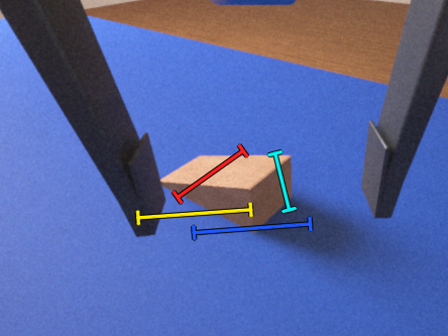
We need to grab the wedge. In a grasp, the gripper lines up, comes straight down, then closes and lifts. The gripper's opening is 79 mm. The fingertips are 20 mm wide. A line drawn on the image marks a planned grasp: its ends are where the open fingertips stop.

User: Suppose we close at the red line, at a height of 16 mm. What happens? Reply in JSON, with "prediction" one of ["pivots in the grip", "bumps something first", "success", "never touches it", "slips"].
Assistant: {"prediction": "success"}
